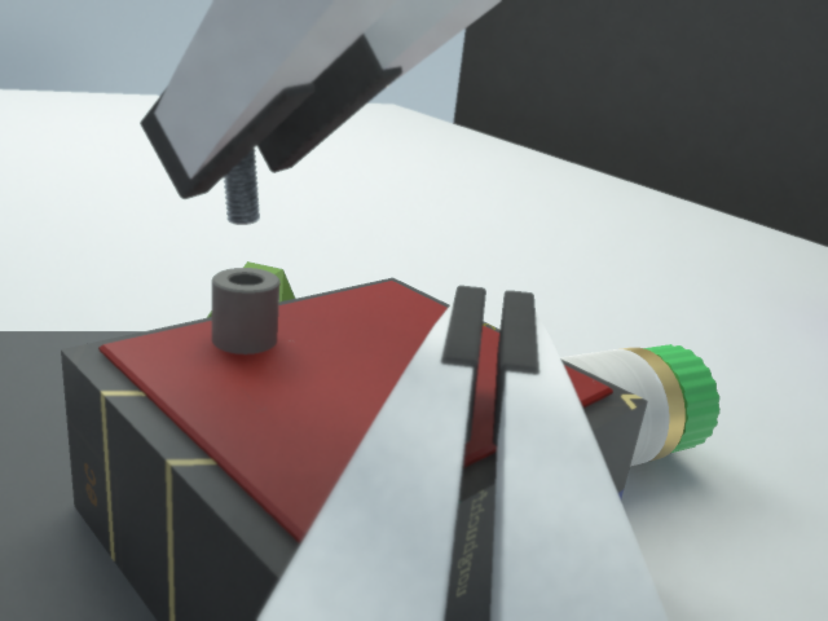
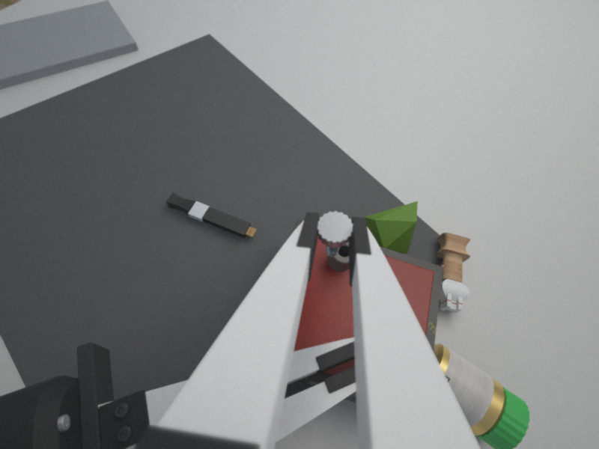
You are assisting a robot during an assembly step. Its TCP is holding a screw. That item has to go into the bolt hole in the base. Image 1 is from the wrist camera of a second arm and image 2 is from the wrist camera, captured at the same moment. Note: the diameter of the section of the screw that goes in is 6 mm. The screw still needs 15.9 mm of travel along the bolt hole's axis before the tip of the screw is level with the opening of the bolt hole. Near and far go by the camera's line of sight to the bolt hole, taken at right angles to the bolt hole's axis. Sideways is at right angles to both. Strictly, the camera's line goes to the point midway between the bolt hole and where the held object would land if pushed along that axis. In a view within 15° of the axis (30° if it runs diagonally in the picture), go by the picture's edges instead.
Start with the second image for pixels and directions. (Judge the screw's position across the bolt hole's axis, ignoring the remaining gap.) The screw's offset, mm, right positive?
-5.5 mm
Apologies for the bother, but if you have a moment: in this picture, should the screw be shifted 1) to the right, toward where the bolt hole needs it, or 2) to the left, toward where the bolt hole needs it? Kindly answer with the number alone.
1
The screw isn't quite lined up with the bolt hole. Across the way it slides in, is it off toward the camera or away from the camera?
toward
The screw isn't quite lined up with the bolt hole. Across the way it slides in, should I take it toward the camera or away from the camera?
away
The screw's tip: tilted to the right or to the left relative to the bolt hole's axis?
Right
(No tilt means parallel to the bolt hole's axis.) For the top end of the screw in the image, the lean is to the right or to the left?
left
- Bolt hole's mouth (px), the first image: [246, 278]
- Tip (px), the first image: [243, 219]
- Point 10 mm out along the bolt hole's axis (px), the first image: [247, 231]
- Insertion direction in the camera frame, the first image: [-0.11, 0.92, 0.38]
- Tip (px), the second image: [331, 250]
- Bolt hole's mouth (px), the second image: [344, 250]
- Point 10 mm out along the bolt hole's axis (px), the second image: [348, 242]
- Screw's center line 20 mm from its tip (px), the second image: [334, 230]
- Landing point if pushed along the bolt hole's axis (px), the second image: [326, 263]
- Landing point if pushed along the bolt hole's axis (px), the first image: [242, 301]
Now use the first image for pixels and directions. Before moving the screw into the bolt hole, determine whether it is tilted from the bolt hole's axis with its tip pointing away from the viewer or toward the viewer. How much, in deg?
Away, 4 deg
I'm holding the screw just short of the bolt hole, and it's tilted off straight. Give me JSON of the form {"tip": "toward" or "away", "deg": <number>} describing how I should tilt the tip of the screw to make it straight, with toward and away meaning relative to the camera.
{"tip": "toward", "deg": 4}
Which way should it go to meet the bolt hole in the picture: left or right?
Right
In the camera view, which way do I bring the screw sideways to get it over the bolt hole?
To the right
